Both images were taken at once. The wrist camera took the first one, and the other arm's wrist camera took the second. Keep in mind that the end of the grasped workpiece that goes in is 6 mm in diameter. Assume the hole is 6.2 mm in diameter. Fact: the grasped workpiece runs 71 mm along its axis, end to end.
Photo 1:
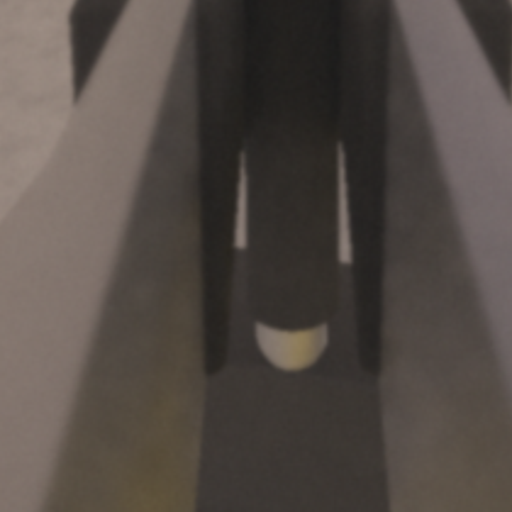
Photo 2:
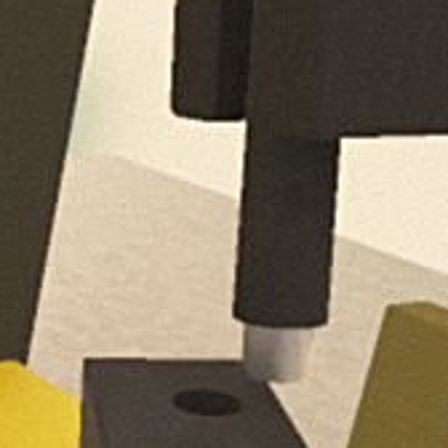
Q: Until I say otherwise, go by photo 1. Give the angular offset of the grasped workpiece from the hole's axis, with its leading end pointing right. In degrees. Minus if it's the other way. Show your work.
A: Leading end at (292,350)
30 mm back along its center line: (292,32)
If it were straight, that would be at (265,30)
The difference has a component of 27.0 px right
At about 12.61 px/mm, that's 27.0 / 12.61 = 2.1 mm
Its rear end leans asin(2.1 / 30) = 4° that way, so its leading end points left
=> -4
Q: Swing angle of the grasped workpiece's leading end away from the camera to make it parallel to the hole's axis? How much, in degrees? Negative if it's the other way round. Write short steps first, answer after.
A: Leading end at (292,350)
30 mm back along its center line: (292,32)
If it were straight, that would be at (265,30)
The difference has a component of 4.0 px closer to the camera
At about 5.15 px/mm, that's 4.0 / 5.15 = 0.8 mm
Its rear end leans asin(0.8 / 30) = 2° that way, so its leading end points farther from the camera
=> -2
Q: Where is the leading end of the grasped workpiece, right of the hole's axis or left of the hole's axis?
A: left
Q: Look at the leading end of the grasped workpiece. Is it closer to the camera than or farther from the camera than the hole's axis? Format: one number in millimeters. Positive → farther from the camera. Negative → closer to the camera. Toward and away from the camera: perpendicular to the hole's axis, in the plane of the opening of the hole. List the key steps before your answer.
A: Photo 1: leading end at (292,350), hole at (297,320)
Photo 2: leading end at (275,375), hole at (207,402)
Let g be the gap along the axis, d the offset away from photo 1's camera, and s the offset to the right in photo 1
s ≈ -0.7 mm
In photo 1 it looks -2.3 mm out along the axis: 0.79 g + 0.61 d = -2.3
In photo 2 it looks 2.9 mm out along the axis: 0.93 g - 0.2 d + 0.31 s = 2.9
Solving: g = 2.0 mm, d = -6.3 mm
=> -6.3
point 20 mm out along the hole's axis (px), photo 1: (281,125)
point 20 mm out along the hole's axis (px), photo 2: (224,174)
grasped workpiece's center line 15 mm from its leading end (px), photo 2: (287,205)
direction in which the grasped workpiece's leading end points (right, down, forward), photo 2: [-0.01, 0.97, 0.25]
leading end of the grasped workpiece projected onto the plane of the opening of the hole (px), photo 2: (273,396)
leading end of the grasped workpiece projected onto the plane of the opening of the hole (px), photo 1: (294,369)
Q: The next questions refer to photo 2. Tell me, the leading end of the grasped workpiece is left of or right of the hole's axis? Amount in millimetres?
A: 5.6 mm right
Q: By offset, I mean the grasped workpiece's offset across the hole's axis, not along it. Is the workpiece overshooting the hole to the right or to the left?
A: right
